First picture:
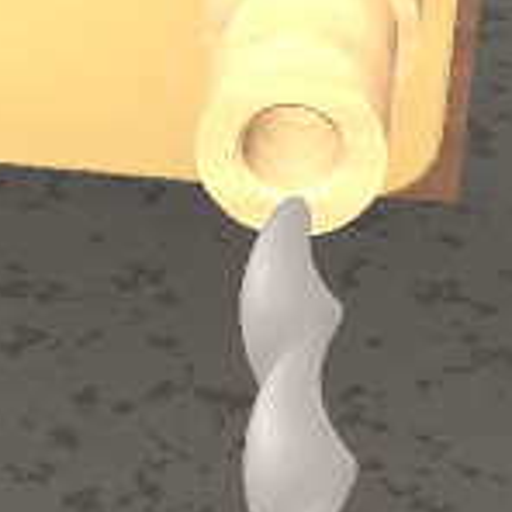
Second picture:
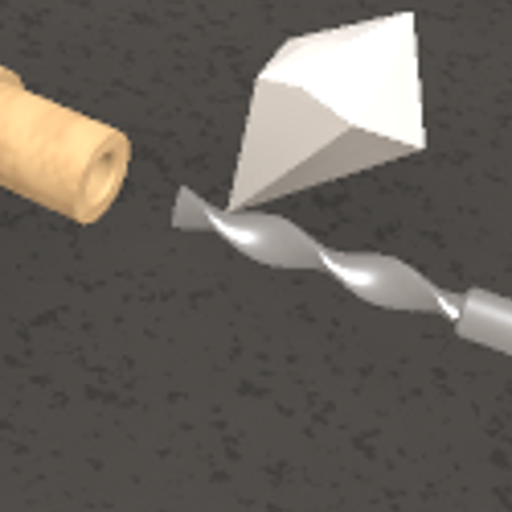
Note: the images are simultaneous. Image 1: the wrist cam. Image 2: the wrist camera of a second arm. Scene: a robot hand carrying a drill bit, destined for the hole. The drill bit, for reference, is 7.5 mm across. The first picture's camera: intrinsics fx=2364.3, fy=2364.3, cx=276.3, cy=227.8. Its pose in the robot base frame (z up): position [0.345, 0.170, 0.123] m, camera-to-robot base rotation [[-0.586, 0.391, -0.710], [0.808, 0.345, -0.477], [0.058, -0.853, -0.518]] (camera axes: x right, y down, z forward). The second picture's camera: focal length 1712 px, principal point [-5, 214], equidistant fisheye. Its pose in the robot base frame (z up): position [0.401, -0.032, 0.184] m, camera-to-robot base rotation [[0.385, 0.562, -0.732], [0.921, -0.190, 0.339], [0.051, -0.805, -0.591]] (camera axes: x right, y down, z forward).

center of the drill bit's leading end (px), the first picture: [287, 236]
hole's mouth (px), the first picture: [290, 153]
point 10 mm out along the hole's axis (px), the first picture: [281, 216]
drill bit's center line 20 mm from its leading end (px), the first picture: [296, 385]
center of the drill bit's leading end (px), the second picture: [178, 206]
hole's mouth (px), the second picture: [102, 178]
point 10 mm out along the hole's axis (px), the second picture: [155, 202]
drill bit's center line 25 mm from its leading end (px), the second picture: [326, 259]
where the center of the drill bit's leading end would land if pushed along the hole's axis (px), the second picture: [105, 173]
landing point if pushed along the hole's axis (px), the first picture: [300, 149]
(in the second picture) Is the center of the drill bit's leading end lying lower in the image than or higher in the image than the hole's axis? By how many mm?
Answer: 1 mm higher
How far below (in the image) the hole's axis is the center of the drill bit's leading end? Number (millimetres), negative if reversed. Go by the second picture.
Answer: -1
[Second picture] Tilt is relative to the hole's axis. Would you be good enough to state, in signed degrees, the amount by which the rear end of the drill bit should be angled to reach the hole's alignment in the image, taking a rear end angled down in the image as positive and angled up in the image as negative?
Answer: +4.2°
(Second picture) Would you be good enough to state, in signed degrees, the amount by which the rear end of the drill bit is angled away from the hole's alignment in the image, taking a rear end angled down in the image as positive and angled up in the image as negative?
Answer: -4.2°
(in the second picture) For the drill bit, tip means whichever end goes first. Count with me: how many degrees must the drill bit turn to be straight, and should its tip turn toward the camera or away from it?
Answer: 4.6 degrees, away from the camera.
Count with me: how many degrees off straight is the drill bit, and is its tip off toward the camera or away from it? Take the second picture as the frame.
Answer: 4.6 degrees, toward the camera.
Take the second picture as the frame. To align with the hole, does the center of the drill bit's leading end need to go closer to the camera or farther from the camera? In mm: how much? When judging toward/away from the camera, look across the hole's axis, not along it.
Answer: 0 mm
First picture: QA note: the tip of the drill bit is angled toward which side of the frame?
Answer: Left
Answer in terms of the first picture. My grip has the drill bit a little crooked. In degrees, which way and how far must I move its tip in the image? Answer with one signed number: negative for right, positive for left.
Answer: -6.1°
